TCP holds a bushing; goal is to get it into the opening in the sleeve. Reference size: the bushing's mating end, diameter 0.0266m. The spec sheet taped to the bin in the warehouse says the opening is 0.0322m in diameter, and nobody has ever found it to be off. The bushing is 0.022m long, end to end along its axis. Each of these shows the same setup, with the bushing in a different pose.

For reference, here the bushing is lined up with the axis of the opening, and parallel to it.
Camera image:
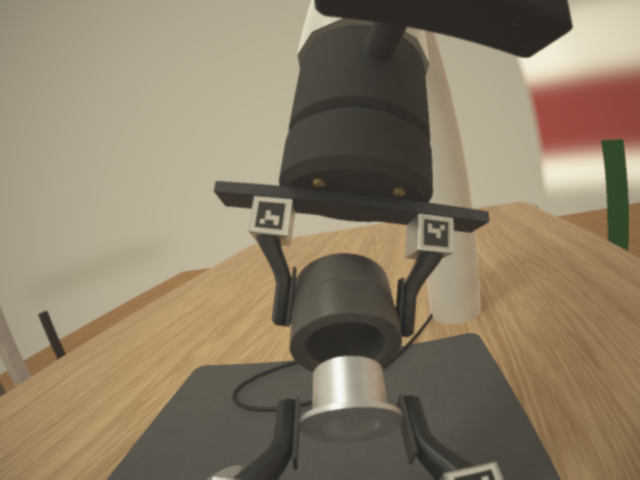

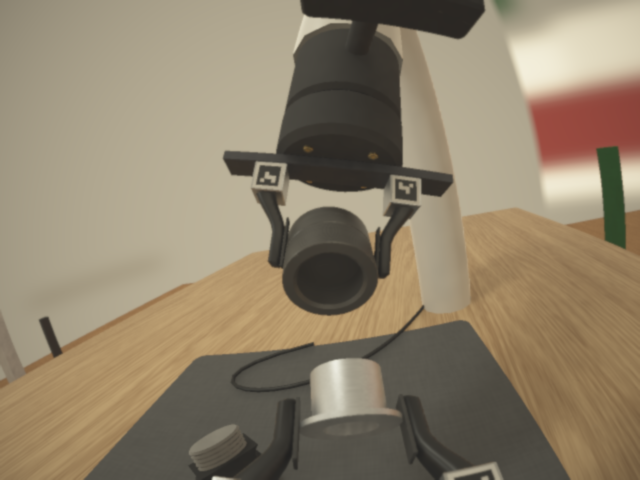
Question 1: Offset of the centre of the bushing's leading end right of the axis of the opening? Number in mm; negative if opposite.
4
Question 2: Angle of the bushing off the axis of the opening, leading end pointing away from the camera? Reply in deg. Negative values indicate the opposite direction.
-9
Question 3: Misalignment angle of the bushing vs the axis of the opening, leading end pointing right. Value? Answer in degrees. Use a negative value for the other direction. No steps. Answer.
-2
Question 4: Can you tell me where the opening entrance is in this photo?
(330, 282)
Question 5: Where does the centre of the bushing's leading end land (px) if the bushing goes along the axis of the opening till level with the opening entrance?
(339, 291)
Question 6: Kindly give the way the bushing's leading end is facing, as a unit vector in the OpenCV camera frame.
[-0.05, -0.67, 0.75]

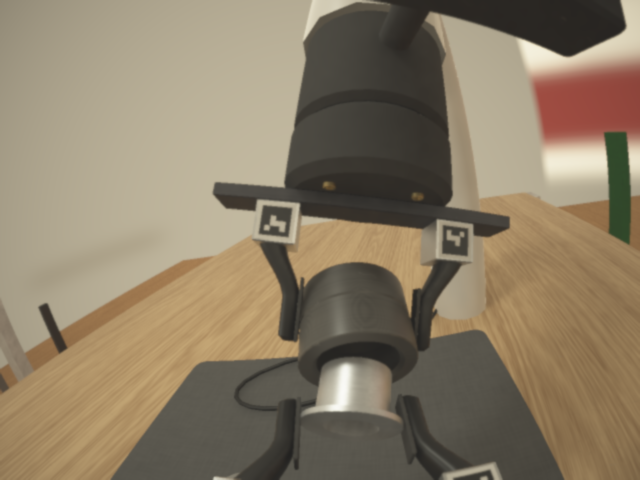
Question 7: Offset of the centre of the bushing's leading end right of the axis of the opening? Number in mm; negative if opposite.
-1
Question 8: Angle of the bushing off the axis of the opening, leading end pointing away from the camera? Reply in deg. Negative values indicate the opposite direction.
-1
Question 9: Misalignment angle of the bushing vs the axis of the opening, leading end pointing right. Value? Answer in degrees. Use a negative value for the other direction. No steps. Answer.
9
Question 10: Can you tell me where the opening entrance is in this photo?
(358, 367)
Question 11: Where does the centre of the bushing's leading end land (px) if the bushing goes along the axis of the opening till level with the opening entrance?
(355, 369)
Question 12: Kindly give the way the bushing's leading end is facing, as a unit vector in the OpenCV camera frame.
[0.14, -0.63, 0.77]
